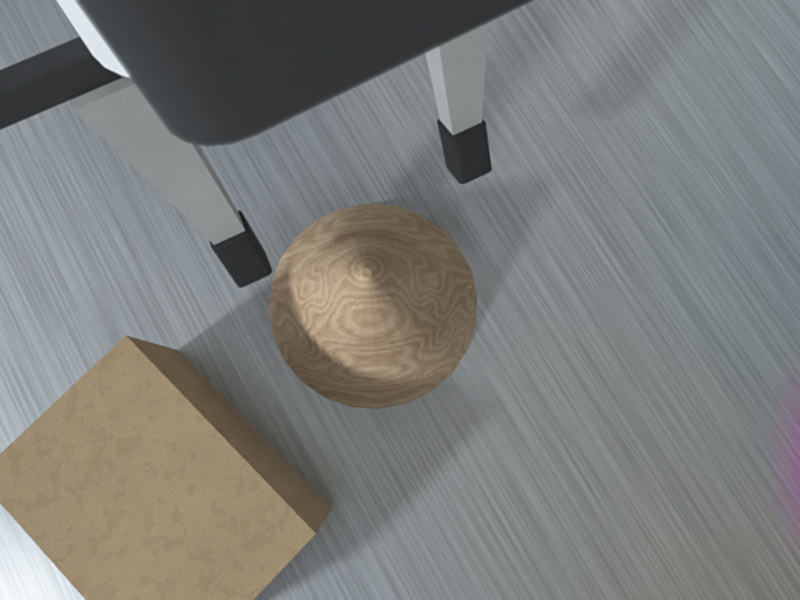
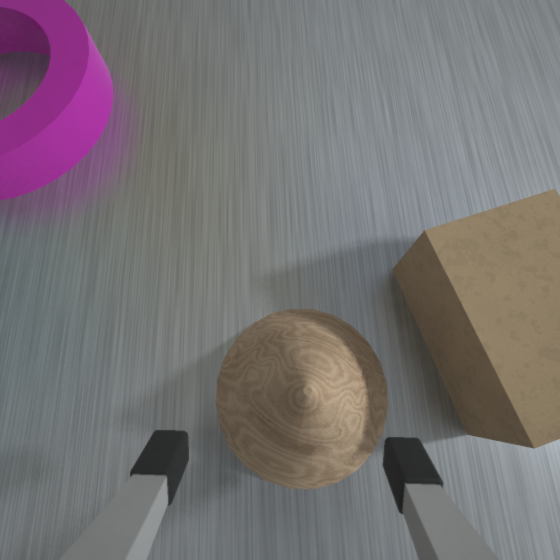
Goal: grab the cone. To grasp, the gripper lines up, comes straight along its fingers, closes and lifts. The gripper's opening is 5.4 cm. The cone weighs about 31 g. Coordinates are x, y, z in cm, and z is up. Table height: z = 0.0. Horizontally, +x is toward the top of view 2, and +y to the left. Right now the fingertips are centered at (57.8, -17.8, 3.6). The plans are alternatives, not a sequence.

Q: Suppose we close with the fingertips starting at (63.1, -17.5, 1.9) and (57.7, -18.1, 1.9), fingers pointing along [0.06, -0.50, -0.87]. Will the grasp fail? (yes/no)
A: yes

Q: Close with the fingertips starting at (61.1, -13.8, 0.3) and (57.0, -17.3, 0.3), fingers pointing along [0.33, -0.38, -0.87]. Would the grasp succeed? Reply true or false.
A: false
